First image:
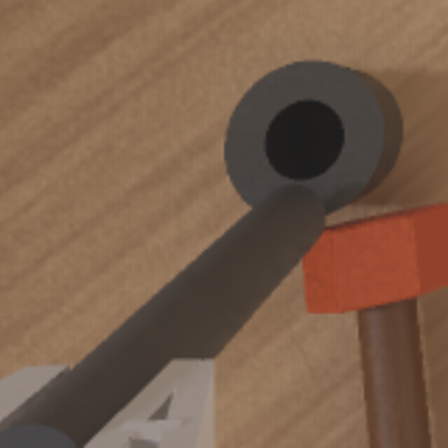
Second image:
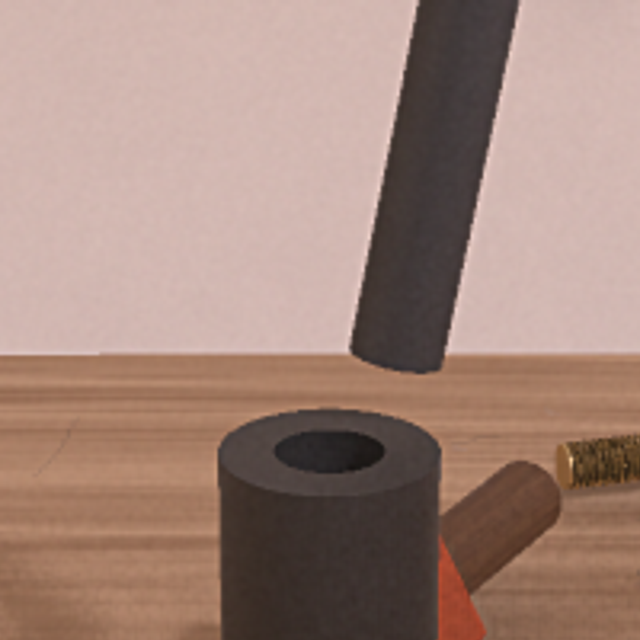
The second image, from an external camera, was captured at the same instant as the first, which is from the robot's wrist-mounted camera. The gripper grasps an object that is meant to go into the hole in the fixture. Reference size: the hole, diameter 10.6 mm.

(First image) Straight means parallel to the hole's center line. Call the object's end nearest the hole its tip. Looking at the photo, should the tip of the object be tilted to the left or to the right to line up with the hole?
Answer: To the left.
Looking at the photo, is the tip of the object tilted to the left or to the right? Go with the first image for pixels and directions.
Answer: To the right.
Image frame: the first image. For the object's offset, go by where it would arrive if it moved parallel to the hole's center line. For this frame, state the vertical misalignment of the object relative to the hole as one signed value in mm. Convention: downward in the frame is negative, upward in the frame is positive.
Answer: -10.0 mm
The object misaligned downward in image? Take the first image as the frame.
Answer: Yes
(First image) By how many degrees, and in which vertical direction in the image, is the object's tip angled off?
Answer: 10° up
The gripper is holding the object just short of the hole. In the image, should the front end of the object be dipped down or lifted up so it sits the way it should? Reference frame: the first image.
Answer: down
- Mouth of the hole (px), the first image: [304, 139]
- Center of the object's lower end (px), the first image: [290, 220]
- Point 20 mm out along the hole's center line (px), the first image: [283, 142]
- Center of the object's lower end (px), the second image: [395, 357]
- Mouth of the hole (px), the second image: [329, 451]
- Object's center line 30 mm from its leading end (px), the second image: [459, 49]
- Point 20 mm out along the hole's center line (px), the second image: [329, 250]
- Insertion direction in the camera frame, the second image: [0.00, 0.87, 0.49]
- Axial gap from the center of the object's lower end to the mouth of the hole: 0.65 cm
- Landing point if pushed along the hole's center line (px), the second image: [394, 420]
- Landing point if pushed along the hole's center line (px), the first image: [297, 216]
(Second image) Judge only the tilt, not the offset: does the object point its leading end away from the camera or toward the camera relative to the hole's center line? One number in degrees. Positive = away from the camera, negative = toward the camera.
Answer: -5
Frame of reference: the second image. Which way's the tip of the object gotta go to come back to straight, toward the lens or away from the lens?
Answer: Away
